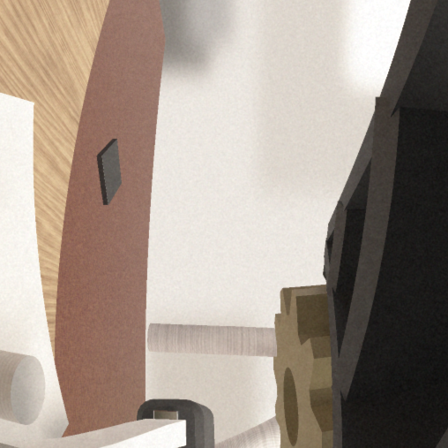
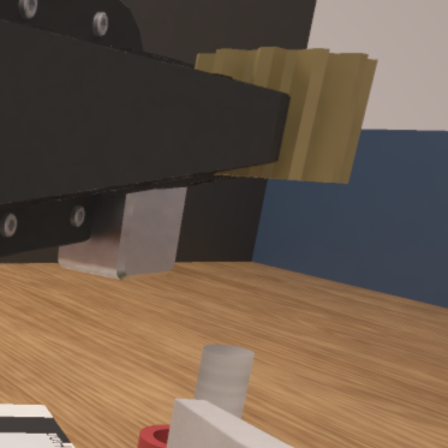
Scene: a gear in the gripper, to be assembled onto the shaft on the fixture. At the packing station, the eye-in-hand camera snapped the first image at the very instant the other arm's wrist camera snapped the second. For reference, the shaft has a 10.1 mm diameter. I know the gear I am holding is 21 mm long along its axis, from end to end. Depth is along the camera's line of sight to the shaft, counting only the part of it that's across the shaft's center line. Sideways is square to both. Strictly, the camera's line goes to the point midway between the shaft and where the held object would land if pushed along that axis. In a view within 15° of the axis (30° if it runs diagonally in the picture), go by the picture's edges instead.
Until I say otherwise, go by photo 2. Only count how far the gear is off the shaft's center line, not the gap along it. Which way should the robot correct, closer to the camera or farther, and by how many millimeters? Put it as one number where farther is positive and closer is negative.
-1.0 mm
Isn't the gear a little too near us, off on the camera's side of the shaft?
No
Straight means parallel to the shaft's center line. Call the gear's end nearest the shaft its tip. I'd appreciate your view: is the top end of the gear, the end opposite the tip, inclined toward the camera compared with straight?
No
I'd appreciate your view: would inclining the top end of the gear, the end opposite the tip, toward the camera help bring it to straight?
Yes
